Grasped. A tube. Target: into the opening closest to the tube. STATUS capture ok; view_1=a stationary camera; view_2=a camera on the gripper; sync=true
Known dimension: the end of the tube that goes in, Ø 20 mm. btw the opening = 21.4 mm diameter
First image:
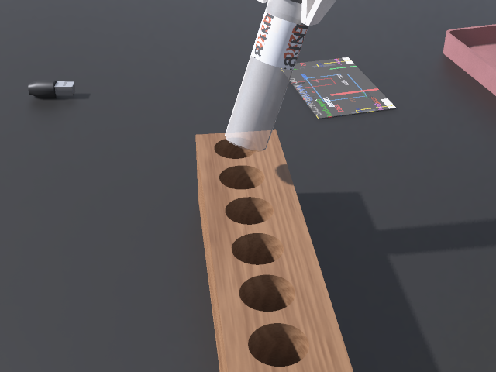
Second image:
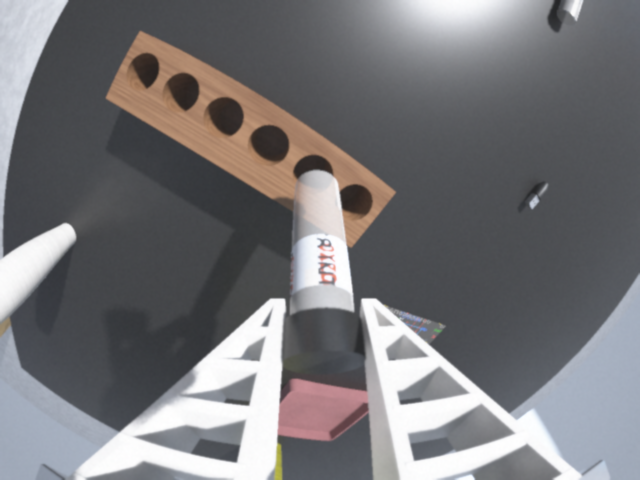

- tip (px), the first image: [244, 143]
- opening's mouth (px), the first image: [241, 177]
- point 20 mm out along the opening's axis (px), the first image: [241, 139]
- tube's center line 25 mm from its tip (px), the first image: [262, 92]
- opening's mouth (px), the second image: [313, 174]
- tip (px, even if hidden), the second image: [316, 187]
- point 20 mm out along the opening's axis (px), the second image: [316, 184]
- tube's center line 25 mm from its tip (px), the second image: [318, 224]
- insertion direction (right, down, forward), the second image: [-0.10, -0.44, 0.89]
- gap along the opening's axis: 17.2 mm
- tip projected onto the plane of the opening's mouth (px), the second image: [313, 178]
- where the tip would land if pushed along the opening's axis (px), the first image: [245, 175]
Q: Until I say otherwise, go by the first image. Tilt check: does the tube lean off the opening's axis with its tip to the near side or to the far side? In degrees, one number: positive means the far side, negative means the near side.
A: -13
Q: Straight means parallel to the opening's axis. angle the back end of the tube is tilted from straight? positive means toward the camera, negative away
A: -13°
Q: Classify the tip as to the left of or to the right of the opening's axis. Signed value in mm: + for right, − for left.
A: 1.4
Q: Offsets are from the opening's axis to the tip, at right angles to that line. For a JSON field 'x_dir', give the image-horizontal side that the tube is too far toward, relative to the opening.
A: right
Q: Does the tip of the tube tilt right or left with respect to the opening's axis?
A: left
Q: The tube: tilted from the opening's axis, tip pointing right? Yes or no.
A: no
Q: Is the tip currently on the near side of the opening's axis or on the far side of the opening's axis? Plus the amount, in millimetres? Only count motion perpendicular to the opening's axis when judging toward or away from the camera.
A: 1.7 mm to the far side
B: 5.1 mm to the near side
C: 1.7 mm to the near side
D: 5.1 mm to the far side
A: A
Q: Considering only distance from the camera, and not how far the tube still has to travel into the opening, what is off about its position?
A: It is too far from the camera
